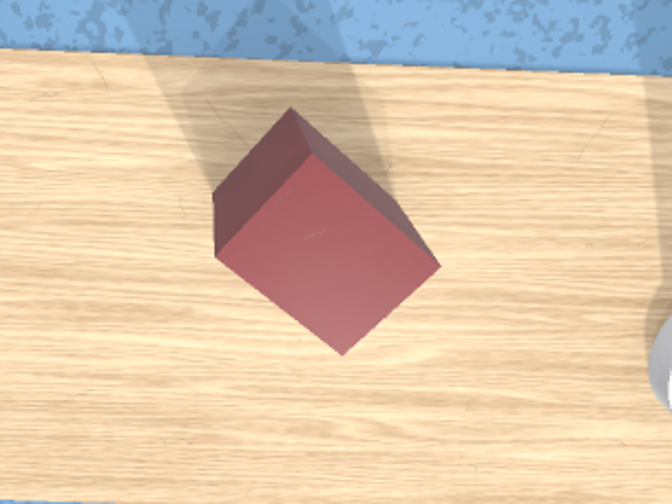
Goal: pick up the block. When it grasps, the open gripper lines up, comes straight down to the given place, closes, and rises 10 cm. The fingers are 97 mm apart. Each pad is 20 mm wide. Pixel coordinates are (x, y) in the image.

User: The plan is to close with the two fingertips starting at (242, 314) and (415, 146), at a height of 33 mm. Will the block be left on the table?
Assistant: No
